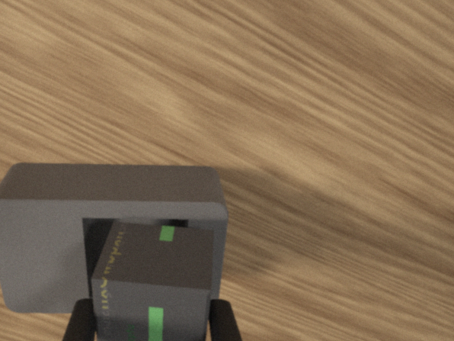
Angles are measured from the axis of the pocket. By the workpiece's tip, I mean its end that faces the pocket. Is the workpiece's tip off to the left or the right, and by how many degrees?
The right, 8°
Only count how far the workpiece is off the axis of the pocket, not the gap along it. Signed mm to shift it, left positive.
7.7 mm
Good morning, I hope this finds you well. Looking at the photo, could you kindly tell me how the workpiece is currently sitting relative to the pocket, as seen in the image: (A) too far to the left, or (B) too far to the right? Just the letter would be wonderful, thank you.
B
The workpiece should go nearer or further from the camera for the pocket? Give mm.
Further, 1.8 mm.
